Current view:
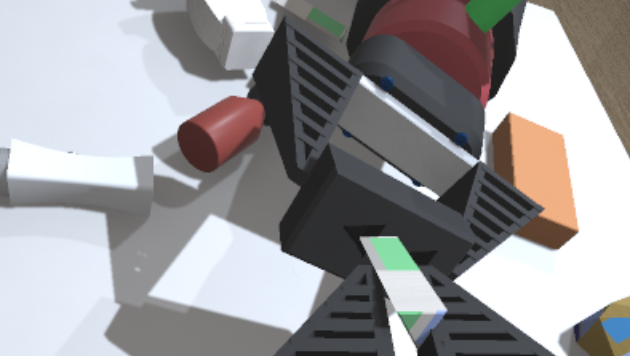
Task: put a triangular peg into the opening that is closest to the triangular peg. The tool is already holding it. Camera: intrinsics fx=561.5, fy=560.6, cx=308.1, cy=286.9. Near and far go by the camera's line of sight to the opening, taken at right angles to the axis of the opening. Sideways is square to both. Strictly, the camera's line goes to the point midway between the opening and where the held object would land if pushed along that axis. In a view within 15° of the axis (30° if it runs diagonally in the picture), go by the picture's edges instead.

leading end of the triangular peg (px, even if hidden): (376, 246)
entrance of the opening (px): (363, 236)
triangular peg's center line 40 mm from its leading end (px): (414, 312)
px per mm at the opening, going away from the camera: 3.0
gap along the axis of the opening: 10.4 mm
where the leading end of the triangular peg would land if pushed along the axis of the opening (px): (370, 228)
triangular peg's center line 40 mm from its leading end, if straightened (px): (411, 340)
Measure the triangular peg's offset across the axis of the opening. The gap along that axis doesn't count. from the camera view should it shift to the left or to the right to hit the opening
to the left
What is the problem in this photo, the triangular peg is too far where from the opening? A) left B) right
B
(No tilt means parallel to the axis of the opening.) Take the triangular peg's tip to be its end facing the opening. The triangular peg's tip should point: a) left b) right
b
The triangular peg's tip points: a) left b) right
a
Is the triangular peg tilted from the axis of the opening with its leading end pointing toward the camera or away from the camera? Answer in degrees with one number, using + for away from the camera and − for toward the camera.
10
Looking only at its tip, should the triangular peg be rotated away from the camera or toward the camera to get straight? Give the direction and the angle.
Toward the camera, 10°
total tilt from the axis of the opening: 10°
